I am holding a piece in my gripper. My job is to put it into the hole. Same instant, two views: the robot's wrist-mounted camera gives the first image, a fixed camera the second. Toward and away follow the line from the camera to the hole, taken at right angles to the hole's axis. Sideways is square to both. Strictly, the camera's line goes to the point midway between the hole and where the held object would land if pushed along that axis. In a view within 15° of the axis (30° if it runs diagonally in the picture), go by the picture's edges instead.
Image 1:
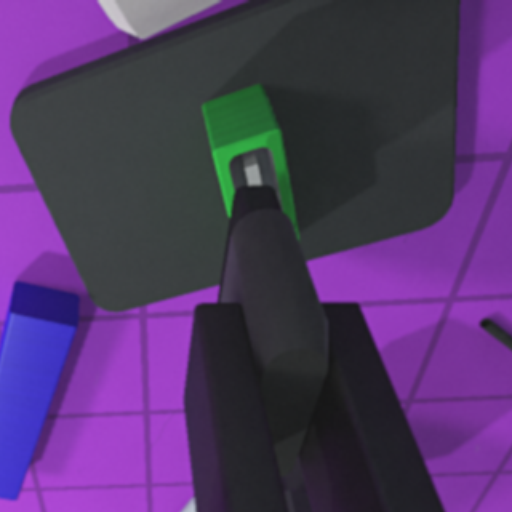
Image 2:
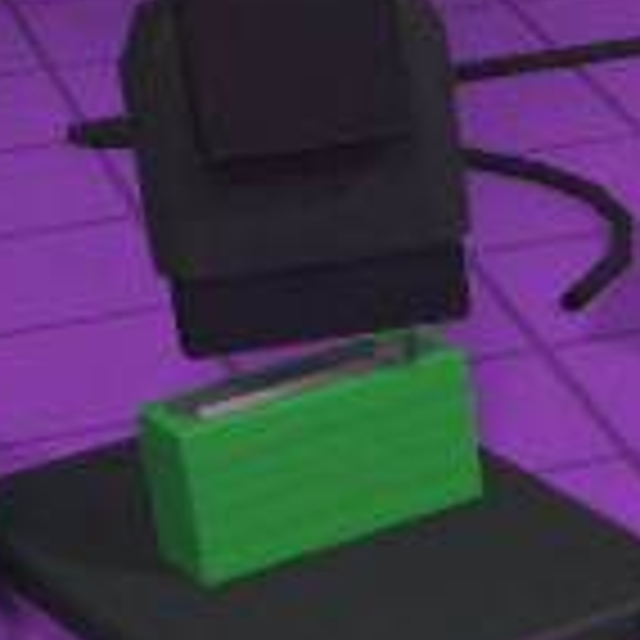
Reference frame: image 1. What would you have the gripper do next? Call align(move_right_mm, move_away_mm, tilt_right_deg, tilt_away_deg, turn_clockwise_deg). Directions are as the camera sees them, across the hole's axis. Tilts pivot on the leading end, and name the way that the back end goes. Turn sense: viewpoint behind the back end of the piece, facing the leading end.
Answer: align(5.9, -1.2, 0, 0, -19)
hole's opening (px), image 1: (264, 227)
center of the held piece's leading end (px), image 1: (241, 263)
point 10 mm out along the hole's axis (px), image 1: (273, 258)
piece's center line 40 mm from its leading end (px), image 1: (279, 421)
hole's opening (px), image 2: (301, 375)
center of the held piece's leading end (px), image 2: (326, 329)
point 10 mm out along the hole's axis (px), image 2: (289, 297)
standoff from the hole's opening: 7.4 mm
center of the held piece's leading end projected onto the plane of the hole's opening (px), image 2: (335, 386)
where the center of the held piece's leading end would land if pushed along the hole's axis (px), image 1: (236, 241)
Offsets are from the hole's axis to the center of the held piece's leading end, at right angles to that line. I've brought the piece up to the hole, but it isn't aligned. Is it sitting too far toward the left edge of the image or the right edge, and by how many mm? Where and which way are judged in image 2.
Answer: The right edge, 3.8 mm
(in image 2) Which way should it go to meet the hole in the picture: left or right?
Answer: Left
